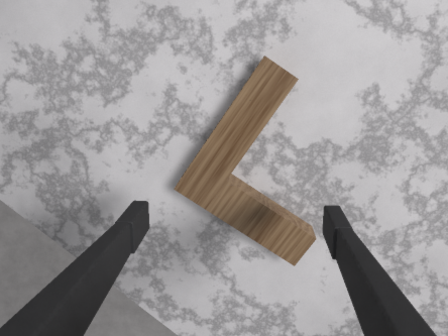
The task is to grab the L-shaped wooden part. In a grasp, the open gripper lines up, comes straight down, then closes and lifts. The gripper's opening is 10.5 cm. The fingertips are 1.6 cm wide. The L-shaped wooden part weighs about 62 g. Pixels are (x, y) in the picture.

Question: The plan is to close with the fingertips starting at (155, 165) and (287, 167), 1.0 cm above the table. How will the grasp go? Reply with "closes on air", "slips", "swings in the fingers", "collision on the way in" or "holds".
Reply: holds
